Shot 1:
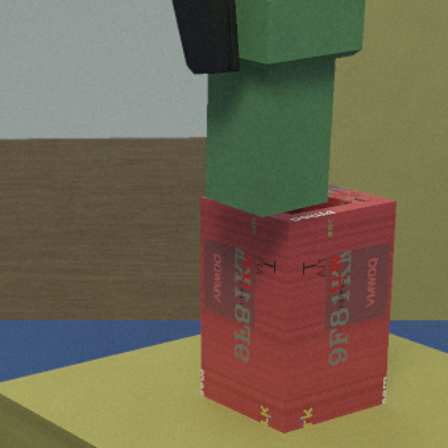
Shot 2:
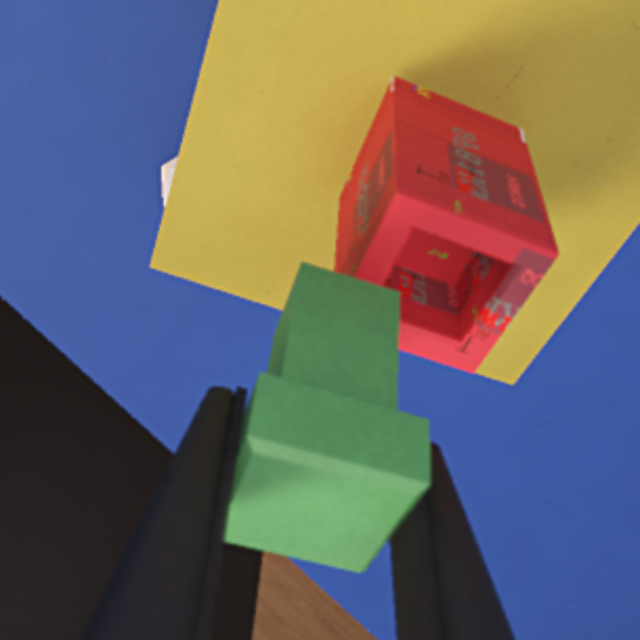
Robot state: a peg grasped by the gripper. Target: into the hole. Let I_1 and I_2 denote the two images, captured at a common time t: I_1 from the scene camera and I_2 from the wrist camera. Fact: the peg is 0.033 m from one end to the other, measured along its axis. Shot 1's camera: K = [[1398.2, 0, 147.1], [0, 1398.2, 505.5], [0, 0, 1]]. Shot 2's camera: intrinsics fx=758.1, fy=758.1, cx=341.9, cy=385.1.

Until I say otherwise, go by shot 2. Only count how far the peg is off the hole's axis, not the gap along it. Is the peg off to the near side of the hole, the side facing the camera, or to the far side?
far
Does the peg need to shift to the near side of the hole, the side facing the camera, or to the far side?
near
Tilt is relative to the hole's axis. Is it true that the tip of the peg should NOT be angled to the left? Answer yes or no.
no
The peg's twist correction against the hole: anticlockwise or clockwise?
The twist correction is clockwise.
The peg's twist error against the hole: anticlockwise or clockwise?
The twist error is anticlockwise.
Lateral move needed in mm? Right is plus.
14.2 mm
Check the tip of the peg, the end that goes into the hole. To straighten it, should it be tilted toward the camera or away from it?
Away from it
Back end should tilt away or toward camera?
toward
